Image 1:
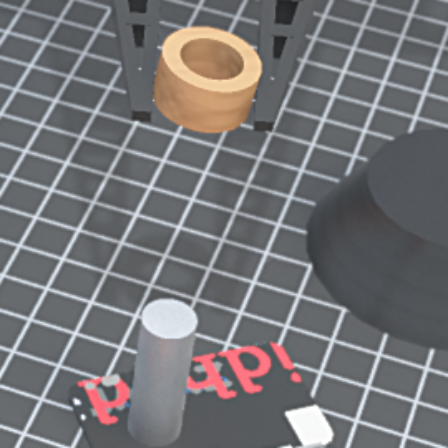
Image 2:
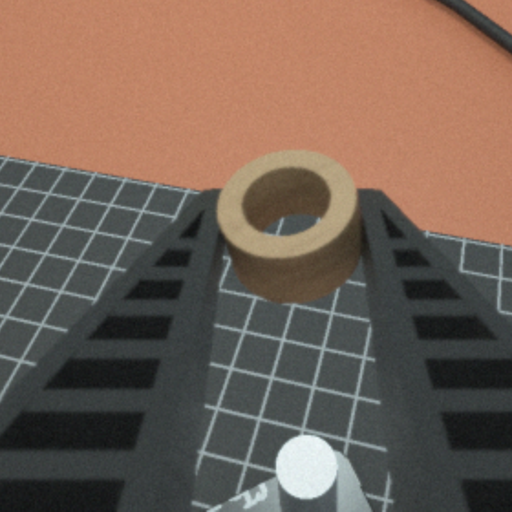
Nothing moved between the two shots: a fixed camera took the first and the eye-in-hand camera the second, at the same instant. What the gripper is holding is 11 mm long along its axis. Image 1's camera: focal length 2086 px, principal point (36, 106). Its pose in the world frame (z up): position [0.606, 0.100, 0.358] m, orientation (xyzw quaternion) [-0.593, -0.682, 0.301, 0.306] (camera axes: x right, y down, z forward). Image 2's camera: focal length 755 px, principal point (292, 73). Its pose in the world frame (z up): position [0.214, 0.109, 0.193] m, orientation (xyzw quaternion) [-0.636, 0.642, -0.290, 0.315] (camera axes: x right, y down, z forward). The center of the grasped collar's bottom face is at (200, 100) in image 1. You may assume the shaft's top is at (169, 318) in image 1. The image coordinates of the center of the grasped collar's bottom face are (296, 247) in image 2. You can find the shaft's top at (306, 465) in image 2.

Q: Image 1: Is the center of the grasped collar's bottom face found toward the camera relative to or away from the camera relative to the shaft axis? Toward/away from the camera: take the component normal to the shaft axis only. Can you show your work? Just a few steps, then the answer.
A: Image 1: bottom at (200, 100), shaft at (169, 318)
Image 2: bottom at (296, 247), shaft at (306, 465)
Let g be the gap along the axis, d the offset away from image 1's camera, and s the offset to the right in image 1
s ≈ 0.0 mm
In image 1 it looks 43.1 mm out along the axis: 0.71 g + 0.7 d = 43.1
In image 2 it looks 28.8 mm out along the axis: 0.39 g - 0.92 d + 0.08 s = 28.8
Solving: g = 64.6 mm, d = -3.9 mm
Answer: toward
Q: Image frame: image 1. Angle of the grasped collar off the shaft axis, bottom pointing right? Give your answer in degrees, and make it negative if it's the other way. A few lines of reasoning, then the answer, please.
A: Bottom at (200, 100)
10 mm back along its center line: (211, 61)
If it were straight, that would be at (205, 60)
The difference has a component of 5.6 px right
At about 5.18 px/mm, that's 5.6 / 5.18 = 1.1 mm
Its rear end leans asin(1.1 / 10) = 6° that way, so its bottom points left
Answer: -6
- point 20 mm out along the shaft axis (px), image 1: (178, 251)
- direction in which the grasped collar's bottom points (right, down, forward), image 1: [-0.17, 0.75, 0.64]
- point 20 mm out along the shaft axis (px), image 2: (303, 417)
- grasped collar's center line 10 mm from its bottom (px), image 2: (286, 203)
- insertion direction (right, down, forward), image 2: [0.04, 0.77, 0.63]
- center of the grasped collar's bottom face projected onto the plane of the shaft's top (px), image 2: (307, 446)
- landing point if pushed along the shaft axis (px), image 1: (167, 330)
